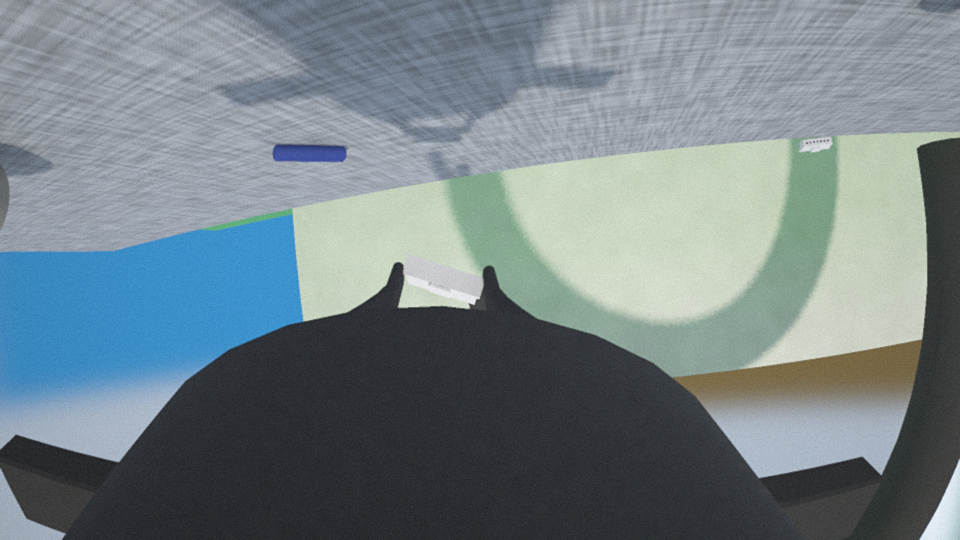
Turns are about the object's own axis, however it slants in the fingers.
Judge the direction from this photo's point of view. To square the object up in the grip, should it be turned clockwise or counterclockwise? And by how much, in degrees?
16° counterclockwise
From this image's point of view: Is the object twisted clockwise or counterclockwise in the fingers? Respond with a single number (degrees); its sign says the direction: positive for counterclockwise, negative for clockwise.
-16
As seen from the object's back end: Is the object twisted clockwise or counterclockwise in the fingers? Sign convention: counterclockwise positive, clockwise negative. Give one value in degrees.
-16
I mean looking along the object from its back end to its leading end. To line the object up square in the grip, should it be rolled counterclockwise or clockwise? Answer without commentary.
counterclockwise
